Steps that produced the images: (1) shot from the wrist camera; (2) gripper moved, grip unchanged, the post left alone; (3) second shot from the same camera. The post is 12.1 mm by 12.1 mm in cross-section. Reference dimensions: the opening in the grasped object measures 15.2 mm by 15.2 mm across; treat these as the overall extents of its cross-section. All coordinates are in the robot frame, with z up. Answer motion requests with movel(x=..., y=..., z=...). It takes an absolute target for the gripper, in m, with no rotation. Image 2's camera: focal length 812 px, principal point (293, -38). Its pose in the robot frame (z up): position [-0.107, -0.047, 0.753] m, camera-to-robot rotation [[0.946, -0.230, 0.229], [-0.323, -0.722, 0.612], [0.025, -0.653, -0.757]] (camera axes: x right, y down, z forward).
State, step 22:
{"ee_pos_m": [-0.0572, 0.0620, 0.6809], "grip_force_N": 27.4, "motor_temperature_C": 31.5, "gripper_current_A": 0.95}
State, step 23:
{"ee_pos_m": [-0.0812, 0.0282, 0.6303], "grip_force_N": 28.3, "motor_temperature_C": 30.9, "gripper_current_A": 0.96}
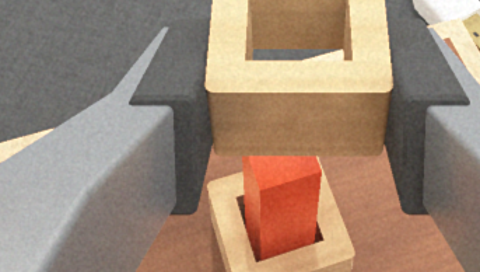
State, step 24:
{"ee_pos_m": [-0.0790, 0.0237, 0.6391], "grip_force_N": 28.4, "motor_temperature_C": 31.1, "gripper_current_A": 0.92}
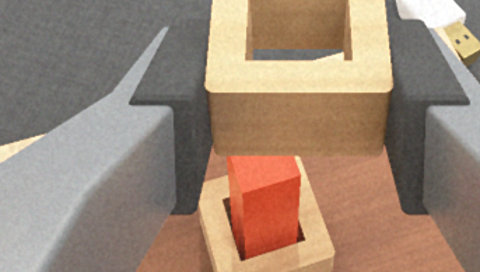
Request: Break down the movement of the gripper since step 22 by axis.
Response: [-0.0218, -0.0383, -0.0418]
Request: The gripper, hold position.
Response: movel(x=-0.0790, y=0.0237, z=0.6391)
